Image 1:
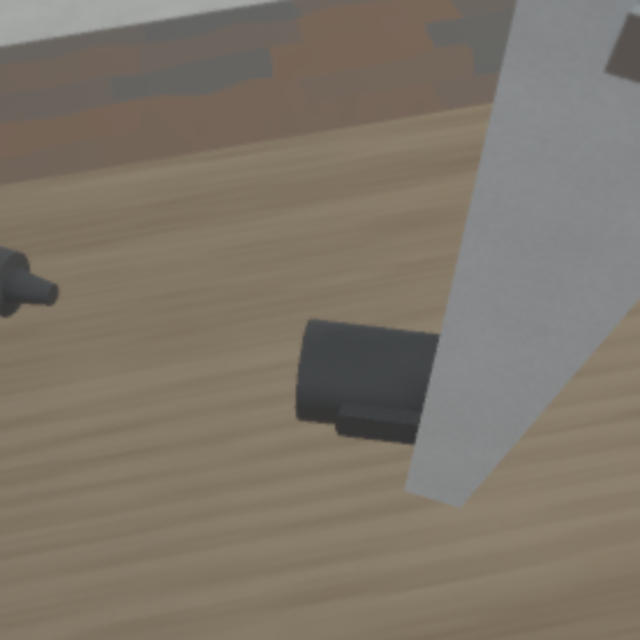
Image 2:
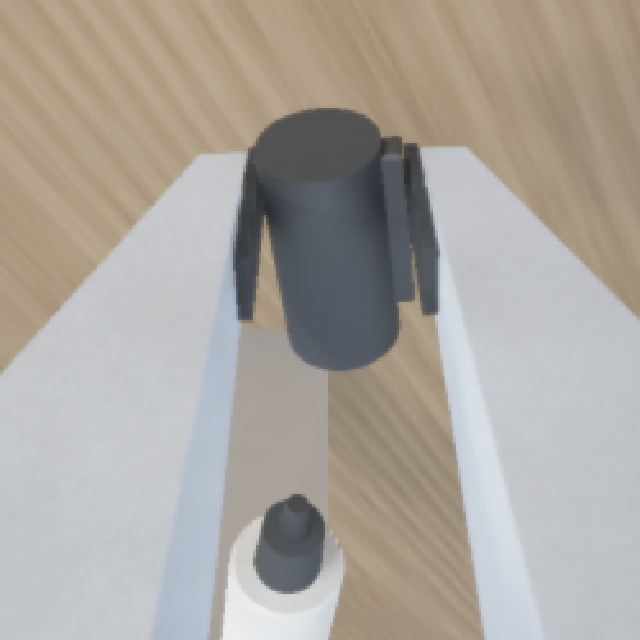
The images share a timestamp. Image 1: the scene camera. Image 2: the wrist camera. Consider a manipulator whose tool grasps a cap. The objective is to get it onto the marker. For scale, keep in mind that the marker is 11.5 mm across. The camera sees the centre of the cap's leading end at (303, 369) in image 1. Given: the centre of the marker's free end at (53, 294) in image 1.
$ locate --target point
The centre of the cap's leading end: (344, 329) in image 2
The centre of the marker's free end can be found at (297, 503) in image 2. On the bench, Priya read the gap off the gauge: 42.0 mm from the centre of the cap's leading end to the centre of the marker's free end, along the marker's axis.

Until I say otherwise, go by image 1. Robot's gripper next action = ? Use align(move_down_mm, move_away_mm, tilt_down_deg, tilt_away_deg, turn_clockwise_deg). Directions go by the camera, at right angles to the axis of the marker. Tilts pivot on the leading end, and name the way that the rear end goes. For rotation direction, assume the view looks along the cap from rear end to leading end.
align(-1.7, 1.4, 7, -12, 0)
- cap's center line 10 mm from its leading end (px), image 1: (372, 377)
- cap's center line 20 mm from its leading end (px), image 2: (327, 212)
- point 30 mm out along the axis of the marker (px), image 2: (318, 385)
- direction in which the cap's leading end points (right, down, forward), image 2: [0.09, 0.81, 0.58]
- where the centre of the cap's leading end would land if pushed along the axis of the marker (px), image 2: (311, 503)
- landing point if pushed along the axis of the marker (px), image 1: (46, 304)
